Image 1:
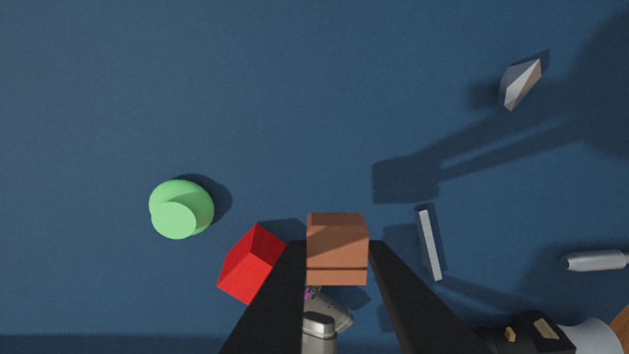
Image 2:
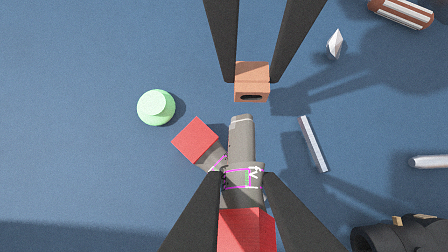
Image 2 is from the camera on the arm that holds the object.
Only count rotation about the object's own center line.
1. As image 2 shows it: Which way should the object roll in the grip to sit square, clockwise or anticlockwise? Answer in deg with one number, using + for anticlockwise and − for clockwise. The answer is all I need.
-26

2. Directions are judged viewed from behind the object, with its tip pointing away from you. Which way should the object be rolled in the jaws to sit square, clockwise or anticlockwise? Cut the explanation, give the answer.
Clockwise

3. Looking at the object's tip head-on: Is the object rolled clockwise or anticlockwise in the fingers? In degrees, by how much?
26 degrees clockwise

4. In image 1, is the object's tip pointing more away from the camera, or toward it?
Toward
